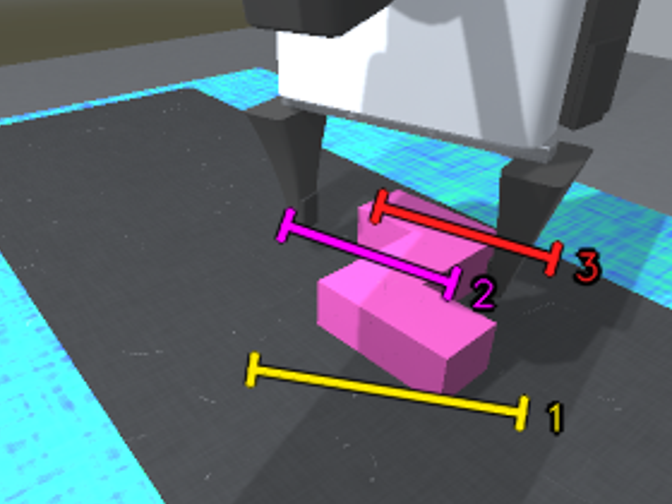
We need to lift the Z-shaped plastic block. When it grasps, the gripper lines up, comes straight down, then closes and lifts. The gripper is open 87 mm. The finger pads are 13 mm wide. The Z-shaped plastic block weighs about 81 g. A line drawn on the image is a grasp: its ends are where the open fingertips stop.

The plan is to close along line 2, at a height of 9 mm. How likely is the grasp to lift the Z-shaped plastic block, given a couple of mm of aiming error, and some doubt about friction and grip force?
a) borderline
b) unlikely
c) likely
b
